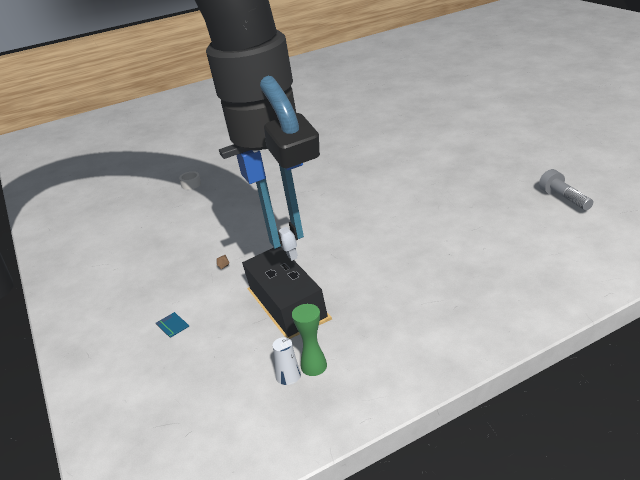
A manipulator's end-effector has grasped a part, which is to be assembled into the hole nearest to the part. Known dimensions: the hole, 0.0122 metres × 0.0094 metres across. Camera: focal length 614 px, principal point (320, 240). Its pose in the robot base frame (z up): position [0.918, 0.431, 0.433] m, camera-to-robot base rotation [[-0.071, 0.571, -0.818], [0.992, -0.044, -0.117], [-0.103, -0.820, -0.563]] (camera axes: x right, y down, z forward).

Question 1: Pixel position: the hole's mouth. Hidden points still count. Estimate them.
(293, 275)
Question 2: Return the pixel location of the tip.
(292, 256)
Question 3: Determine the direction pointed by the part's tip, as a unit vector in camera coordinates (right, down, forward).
[0.20, 0.77, 0.60]
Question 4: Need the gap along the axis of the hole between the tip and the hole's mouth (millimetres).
23.2 mm
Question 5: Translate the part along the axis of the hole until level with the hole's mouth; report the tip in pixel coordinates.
(296, 273)
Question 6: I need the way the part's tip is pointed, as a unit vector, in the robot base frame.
[-0.07, 0.09, -0.99]
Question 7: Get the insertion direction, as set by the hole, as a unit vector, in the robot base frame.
[-0.04, 0.06, -1.00]
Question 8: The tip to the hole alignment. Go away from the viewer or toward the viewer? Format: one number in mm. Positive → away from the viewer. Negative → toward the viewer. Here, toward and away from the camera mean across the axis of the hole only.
-1.1
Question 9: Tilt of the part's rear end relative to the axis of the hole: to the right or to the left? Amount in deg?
Left, 2°
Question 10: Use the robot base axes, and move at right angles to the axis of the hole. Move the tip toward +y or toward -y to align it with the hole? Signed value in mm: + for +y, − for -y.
-3.4
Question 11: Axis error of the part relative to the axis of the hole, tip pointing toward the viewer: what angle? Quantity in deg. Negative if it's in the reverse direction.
-1
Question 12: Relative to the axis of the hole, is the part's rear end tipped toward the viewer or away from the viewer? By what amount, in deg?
Toward, 1°
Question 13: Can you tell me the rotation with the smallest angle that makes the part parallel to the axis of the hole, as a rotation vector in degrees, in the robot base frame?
[-2, -1, 0]
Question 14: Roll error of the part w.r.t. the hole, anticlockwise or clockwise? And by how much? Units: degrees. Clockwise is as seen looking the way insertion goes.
Unclear from this view: probably between 32° clockwise and 2° anticlockwise. I'd look again from closer, or from another side.
